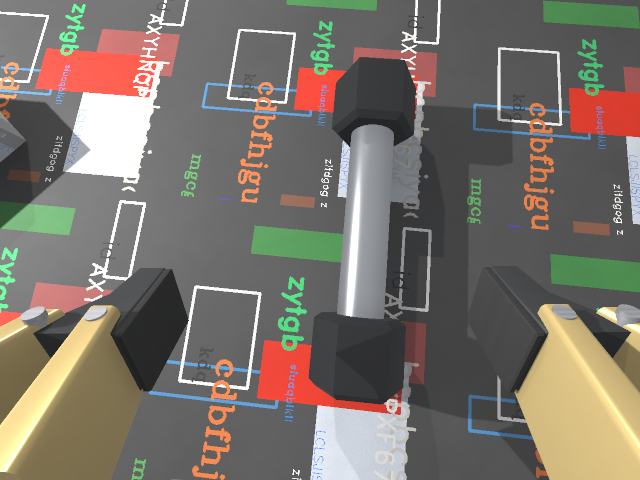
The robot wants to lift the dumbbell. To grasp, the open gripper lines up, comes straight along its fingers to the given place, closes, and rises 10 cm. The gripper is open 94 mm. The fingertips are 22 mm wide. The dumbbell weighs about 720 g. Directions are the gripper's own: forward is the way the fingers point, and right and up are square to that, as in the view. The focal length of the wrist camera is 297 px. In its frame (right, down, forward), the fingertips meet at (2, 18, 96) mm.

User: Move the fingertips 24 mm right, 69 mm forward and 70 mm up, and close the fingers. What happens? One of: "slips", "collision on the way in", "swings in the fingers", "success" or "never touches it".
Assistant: never touches it

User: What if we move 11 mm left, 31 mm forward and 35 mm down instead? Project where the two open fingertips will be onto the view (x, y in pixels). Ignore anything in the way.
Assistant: (203, 308) and (402, 307)

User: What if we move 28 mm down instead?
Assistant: (200, 353) and (455, 352)

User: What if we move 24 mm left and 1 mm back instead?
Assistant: (106, 297) and (396, 295)

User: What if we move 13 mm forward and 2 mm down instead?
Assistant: (197, 275) and (456, 274)
